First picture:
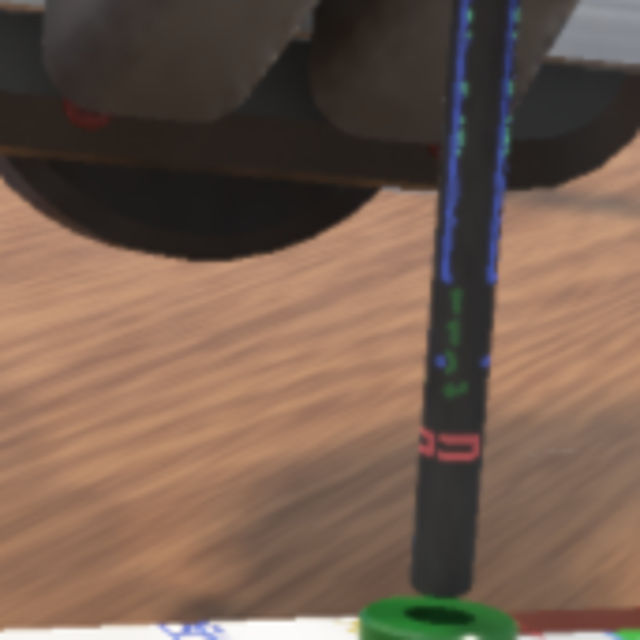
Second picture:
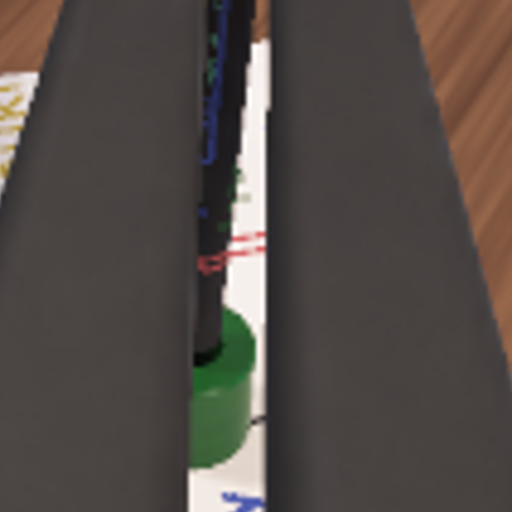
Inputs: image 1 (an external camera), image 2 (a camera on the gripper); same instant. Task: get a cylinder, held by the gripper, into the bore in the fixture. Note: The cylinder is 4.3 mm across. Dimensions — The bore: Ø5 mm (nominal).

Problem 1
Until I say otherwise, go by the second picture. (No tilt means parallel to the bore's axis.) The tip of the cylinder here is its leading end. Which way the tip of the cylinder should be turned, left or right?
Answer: It should be turned to the right.

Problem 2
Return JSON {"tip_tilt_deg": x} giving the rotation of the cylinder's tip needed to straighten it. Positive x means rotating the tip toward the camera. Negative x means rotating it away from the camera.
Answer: {"tip_tilt_deg": -6.5}
